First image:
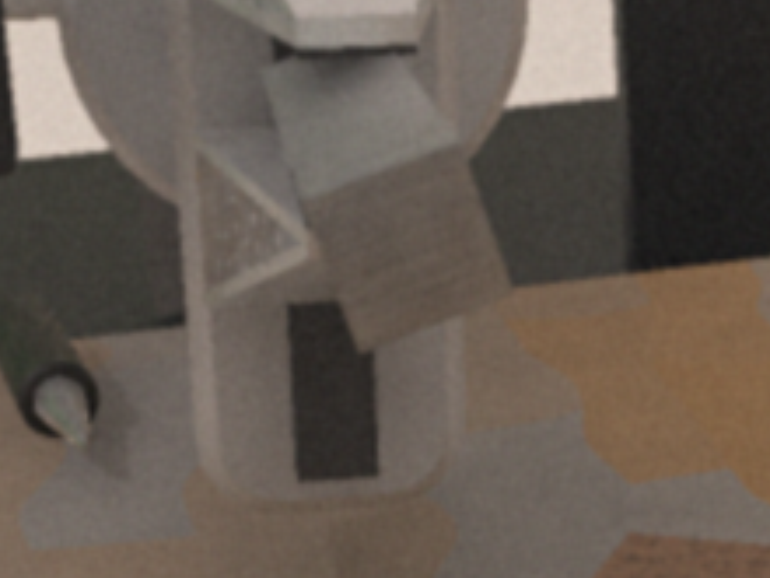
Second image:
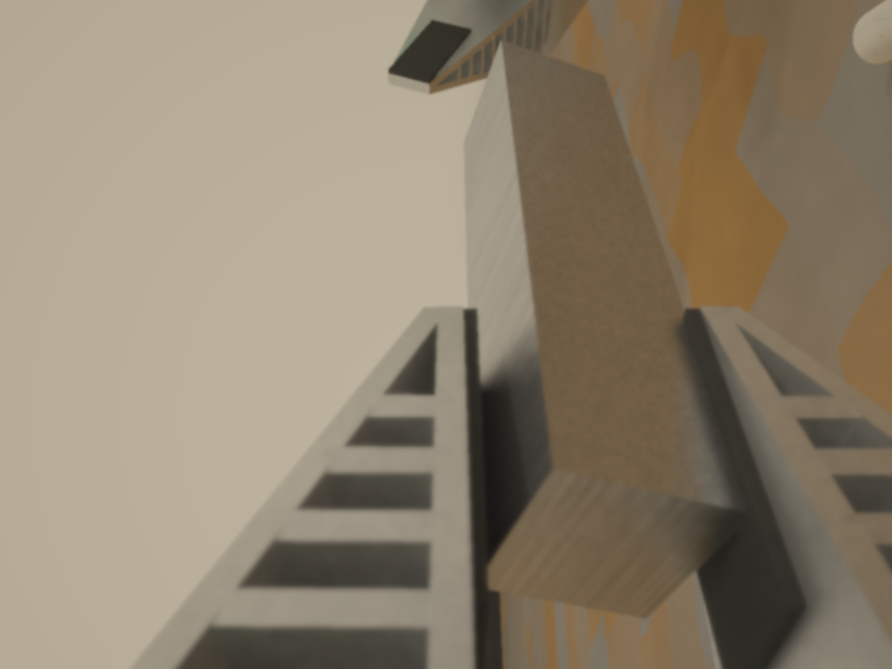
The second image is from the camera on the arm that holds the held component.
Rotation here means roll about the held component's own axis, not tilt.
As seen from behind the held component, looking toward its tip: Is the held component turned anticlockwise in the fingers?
no

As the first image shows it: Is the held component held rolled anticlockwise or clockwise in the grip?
anticlockwise

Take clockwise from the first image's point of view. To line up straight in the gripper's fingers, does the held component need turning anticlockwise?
no

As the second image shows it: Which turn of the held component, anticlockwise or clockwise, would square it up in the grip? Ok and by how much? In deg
18° anticlockwise
